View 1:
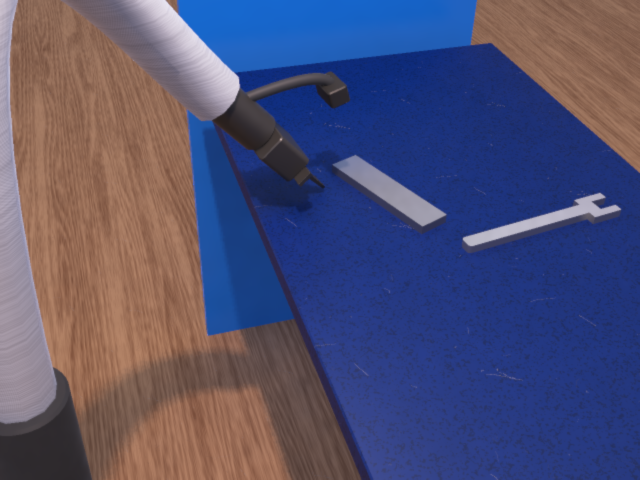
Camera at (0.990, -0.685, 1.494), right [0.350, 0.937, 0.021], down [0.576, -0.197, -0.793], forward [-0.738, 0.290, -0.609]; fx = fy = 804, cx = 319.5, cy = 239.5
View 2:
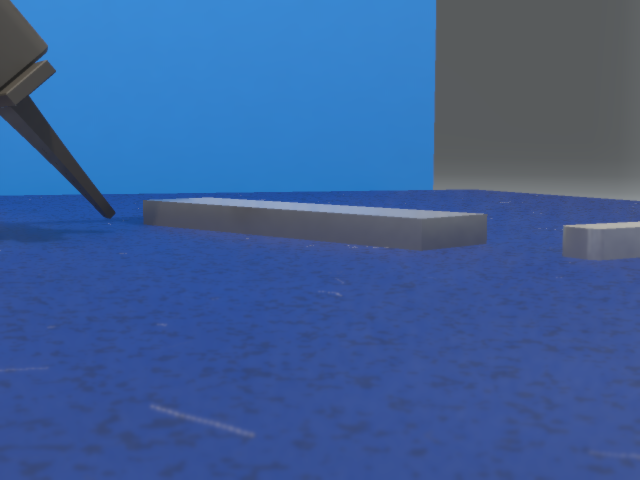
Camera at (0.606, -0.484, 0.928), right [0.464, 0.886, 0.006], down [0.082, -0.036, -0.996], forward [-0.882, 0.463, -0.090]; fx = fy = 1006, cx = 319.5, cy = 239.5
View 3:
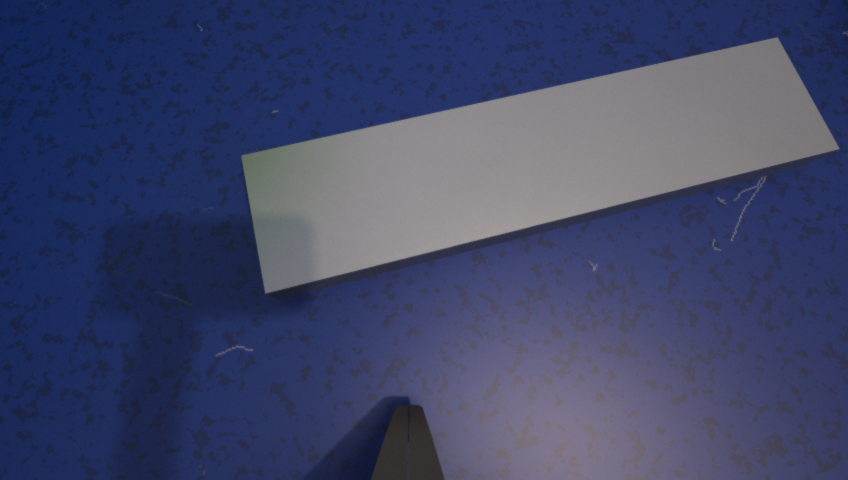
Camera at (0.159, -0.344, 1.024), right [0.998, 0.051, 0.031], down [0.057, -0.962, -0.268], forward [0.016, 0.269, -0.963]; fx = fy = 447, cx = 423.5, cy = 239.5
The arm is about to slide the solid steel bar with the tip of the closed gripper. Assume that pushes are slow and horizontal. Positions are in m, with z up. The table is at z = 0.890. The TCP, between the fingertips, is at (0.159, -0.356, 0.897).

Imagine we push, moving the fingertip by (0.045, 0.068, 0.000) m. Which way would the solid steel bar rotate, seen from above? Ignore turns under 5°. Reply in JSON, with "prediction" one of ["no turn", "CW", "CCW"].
{"prediction": "no turn"}

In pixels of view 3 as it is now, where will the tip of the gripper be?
(566, 184)
